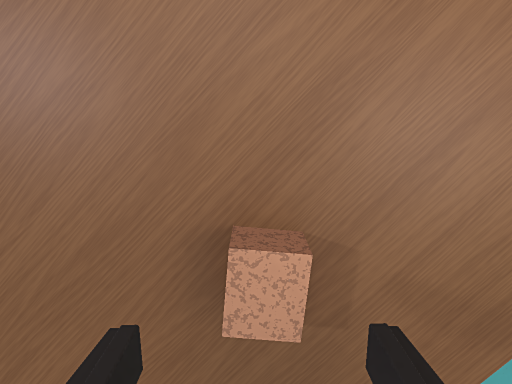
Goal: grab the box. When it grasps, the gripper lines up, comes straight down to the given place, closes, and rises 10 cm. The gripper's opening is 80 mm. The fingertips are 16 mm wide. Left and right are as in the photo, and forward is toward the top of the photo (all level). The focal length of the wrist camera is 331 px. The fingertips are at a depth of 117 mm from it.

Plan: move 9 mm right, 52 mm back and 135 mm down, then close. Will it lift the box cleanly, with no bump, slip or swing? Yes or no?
Yes
